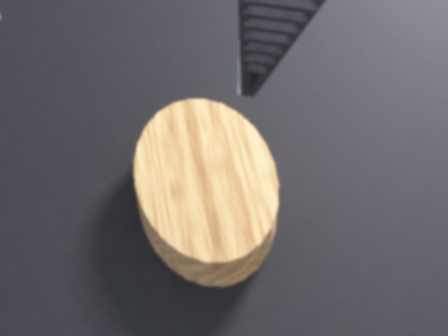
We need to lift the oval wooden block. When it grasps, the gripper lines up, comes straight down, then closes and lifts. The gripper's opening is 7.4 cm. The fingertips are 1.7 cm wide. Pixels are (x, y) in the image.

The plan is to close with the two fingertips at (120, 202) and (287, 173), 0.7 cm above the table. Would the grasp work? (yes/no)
yes
